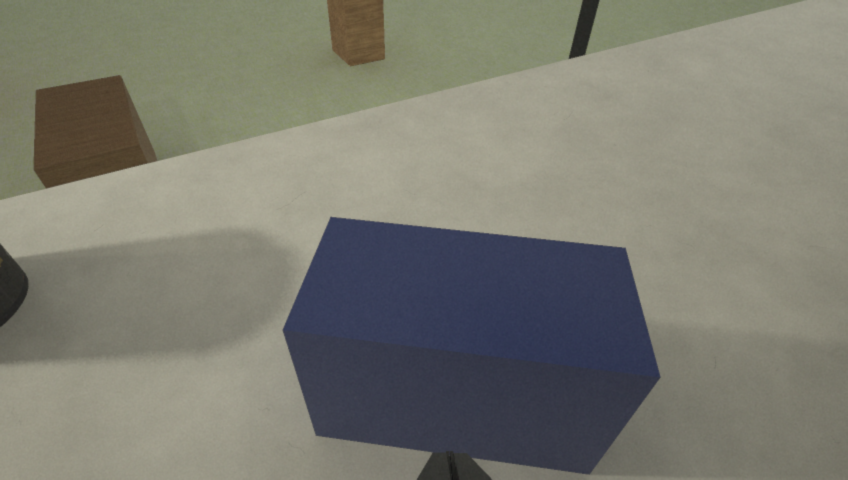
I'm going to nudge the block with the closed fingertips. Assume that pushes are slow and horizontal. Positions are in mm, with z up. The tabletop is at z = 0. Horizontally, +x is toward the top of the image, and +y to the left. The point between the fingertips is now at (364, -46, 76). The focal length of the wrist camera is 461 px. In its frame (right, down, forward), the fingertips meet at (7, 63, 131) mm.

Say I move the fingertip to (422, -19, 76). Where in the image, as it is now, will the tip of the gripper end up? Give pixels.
(369, 299)

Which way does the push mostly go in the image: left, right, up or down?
up

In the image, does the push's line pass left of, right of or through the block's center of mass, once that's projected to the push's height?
Left of it

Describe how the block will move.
It slides, and turns clockwise by about 20° (seen from above).

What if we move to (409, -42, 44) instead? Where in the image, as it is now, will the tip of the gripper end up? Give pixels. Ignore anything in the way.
(428, 376)

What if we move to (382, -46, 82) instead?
(448, 391)
